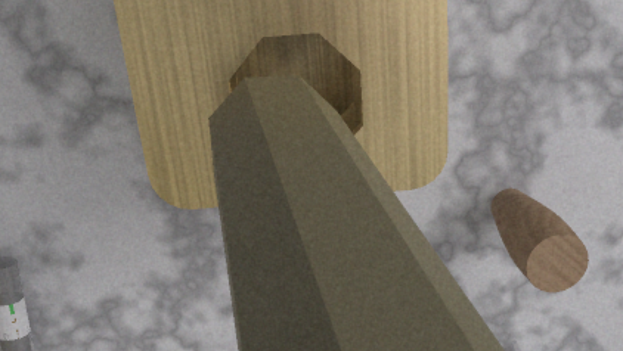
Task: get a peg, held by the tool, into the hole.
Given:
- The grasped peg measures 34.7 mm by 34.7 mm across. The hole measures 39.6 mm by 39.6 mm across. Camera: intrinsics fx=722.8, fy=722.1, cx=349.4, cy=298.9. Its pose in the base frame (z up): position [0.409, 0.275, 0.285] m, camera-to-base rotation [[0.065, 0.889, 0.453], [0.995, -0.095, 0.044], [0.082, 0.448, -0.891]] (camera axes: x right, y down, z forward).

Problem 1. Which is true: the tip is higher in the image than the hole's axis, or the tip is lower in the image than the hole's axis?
lower
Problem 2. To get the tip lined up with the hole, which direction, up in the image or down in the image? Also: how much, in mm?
up, 4.6 mm
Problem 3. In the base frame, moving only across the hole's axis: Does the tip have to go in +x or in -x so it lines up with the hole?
-x
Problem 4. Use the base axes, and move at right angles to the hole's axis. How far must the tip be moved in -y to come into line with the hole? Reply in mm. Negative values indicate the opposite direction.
-6.9
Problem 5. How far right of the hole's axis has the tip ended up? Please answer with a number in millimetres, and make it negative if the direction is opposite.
-6.6
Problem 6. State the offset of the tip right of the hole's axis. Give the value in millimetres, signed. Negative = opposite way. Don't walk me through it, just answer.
-6.6
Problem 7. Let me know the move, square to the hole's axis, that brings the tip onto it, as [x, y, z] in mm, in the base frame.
[-4.2, 6.9, 0.0]
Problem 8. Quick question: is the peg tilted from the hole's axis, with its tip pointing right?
no
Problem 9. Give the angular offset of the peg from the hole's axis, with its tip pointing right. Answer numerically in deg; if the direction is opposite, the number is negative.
-7
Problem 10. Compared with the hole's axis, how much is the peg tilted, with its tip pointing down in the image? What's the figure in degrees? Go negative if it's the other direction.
-4
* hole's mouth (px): (297, 103)
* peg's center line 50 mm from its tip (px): (302, 212)
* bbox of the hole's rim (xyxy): [229, 33, 363, 168]
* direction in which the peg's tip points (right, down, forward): [-0.21, -0.49, 0.84]
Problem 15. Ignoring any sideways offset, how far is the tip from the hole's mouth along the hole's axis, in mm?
Can't tell exactly from nearly end-on: probably 9 to 33 mm. A look from the side would settle it.
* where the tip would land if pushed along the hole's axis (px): (275, 119)
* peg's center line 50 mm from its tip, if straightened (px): (272, 200)
